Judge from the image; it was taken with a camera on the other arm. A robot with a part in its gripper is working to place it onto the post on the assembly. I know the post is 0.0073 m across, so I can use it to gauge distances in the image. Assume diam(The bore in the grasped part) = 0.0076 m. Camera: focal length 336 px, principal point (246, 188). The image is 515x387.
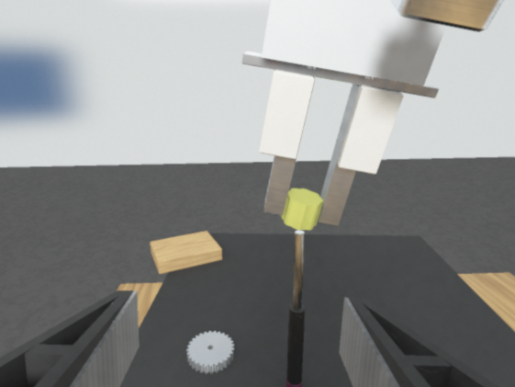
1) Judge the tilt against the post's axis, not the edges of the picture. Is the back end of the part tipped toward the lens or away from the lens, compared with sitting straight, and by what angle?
Toward the lens, 7°

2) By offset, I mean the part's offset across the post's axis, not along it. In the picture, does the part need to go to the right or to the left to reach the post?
It needs to go to the right.

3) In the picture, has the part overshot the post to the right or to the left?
It has overshot to the left.

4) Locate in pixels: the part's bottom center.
(298, 220)

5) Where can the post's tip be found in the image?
(299, 232)

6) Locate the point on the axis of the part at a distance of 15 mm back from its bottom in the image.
(303, 203)

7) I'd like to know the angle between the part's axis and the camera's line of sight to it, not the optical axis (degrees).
61

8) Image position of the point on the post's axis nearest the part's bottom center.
(300, 220)

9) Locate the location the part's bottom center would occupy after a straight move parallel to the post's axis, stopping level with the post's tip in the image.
(298, 232)
